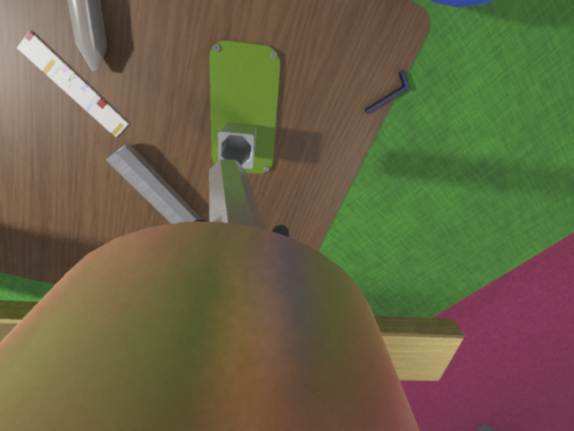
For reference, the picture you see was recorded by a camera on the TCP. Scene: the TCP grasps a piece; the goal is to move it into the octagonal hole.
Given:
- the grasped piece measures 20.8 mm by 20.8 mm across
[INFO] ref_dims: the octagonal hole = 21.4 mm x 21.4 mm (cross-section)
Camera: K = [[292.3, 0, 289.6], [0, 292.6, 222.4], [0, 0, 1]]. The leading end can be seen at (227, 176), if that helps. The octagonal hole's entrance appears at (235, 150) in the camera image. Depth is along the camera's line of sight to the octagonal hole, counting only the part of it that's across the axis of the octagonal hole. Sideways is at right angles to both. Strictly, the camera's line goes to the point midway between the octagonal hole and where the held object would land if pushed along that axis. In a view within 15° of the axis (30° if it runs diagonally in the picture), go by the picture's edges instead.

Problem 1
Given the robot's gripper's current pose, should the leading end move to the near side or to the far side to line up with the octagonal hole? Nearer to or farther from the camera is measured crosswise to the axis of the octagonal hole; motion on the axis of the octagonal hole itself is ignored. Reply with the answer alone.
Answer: Near side
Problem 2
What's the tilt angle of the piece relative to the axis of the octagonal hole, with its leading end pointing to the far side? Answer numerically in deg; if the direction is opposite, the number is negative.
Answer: 5.0
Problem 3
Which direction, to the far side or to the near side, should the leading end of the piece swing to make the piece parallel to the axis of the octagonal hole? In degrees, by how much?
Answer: 5.0° to the near side
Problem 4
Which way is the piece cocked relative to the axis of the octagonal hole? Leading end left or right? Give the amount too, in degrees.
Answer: 9.4° left
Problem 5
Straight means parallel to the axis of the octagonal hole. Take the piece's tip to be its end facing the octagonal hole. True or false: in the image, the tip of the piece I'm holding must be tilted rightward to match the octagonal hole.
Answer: True
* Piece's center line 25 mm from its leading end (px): (230, 192)
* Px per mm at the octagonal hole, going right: 1.4
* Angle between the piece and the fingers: 10.7°
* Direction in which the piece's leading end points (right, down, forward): [-0.24, -0.47, 0.85]
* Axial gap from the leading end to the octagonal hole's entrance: 46.7 mm
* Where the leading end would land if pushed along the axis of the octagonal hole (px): (236, 154)
